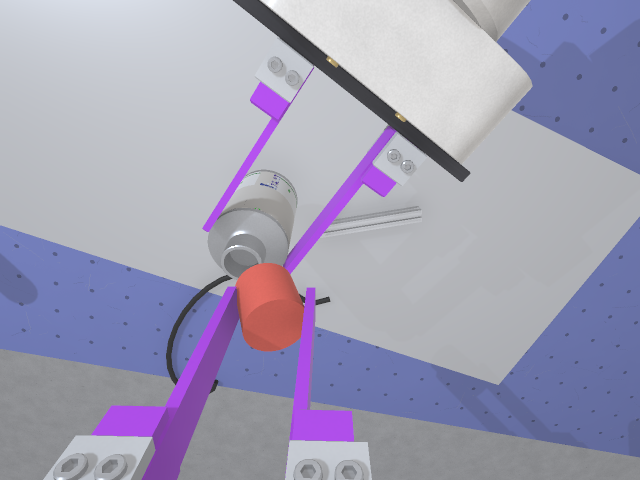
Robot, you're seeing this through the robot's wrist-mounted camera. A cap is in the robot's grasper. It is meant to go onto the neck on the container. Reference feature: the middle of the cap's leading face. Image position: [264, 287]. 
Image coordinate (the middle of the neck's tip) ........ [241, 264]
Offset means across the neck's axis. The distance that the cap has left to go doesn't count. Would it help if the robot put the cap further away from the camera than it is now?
Yes
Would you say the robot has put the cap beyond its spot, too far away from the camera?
No
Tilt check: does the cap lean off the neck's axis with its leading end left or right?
left
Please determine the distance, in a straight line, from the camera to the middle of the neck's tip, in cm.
18.2 cm
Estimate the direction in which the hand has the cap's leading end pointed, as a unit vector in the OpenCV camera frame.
[-0.31, -0.47, 0.82]
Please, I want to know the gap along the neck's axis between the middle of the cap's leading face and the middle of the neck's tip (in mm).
18.6 mm
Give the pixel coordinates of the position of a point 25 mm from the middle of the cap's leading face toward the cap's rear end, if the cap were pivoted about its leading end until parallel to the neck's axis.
[254, 326]
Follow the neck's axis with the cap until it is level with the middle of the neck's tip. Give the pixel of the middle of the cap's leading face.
[270, 264]
